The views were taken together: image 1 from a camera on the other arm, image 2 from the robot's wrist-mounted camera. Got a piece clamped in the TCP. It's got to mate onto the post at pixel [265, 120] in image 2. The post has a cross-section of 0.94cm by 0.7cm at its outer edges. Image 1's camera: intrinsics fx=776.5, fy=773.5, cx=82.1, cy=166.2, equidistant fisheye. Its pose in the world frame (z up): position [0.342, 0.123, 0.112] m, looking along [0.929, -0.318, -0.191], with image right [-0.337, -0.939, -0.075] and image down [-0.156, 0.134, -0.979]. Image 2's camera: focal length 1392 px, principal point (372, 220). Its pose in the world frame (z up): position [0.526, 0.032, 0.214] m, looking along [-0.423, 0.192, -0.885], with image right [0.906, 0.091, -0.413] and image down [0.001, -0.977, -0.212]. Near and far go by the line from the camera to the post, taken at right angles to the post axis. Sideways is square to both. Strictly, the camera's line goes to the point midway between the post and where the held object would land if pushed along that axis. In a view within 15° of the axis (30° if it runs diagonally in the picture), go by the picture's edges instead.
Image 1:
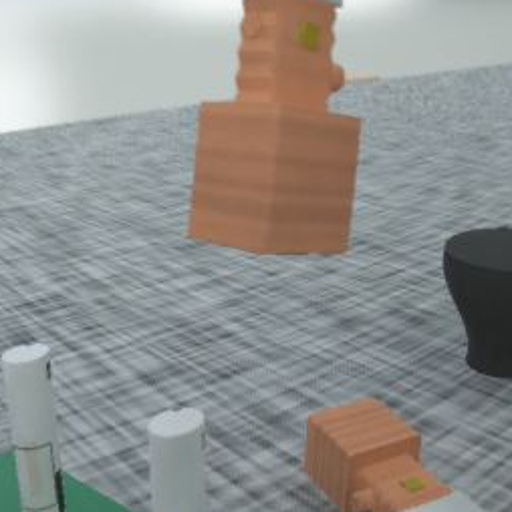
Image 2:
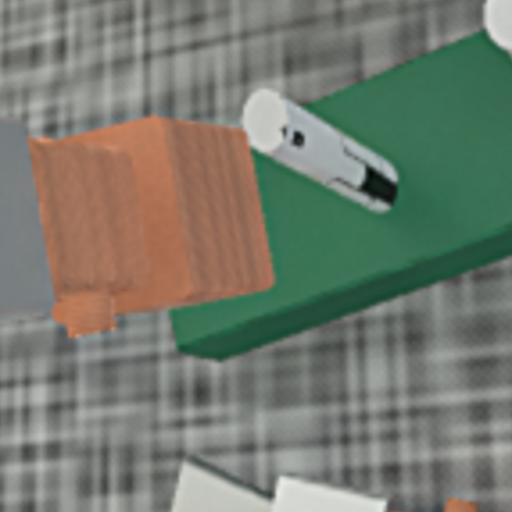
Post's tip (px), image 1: (176, 421)
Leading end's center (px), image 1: (267, 245)
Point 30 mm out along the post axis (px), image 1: (168, 225)
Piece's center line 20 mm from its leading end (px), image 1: (281, 114)
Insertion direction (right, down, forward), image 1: [0.08, 0.98, 0.19]
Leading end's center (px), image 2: (198, 220)
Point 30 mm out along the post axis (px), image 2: (143, 50)
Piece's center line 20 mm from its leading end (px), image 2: (110, 220)
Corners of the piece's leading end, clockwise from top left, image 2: (122, 156), (247, 126), (276, 287), (150, 312)
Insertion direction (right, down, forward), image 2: [0.41, 0.21, 0.89]
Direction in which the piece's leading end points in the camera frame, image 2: [0.35, 0.00, 0.94]
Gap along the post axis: 22 mm
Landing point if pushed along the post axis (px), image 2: (285, 256)
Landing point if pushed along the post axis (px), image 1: (267, 375)

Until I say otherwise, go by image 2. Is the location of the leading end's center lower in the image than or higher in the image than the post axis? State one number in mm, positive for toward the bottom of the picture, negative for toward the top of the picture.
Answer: 15

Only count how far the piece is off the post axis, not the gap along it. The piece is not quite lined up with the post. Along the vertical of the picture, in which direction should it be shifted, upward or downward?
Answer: Upward

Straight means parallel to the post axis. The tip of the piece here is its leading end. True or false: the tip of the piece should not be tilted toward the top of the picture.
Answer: True

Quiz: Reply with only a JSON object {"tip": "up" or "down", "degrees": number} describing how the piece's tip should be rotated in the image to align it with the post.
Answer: {"tip": "down", "degrees": 9}

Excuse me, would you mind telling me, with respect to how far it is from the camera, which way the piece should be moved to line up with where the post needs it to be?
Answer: Farther from the camera

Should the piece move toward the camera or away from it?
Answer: away

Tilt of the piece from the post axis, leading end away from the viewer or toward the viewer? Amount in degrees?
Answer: 9° away

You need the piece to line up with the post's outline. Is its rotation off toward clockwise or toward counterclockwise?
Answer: It's off toward clockwise.

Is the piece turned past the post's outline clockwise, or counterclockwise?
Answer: clockwise

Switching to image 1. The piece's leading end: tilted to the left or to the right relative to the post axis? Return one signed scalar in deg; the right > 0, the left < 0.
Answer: -8

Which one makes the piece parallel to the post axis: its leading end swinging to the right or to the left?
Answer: Right
